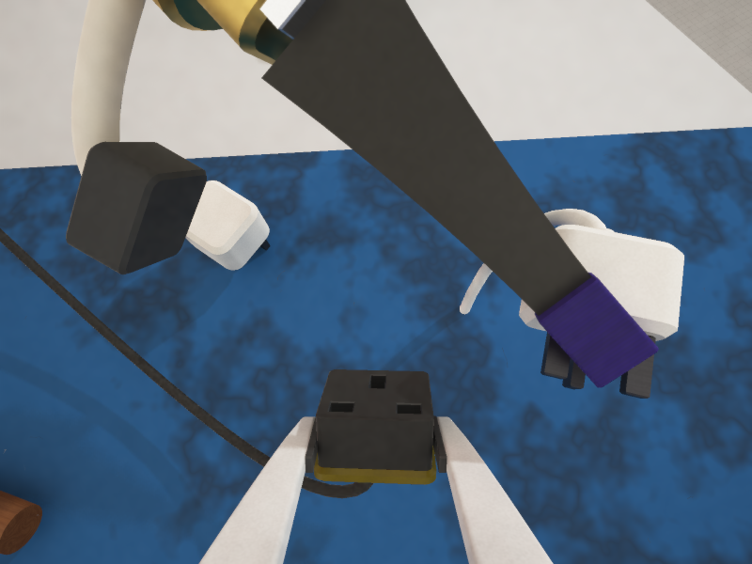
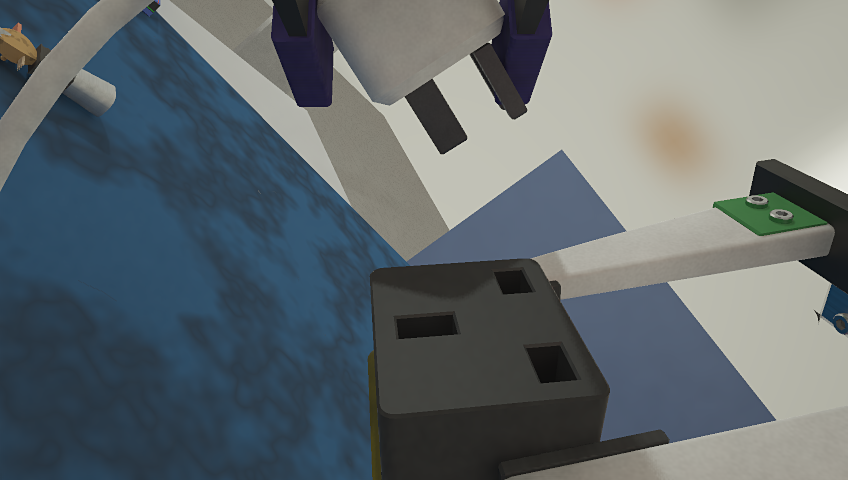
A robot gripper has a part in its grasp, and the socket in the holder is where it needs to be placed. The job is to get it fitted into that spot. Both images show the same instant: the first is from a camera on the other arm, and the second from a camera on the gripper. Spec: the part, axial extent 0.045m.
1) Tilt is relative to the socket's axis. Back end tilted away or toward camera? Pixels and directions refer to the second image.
away

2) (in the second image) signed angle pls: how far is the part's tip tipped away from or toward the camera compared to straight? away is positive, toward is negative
-7°

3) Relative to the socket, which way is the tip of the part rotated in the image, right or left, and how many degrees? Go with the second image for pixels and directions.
Right, 33 degrees

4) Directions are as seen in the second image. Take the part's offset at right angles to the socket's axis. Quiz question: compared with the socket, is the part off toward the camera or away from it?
Away from it

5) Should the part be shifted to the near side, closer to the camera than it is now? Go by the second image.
Yes
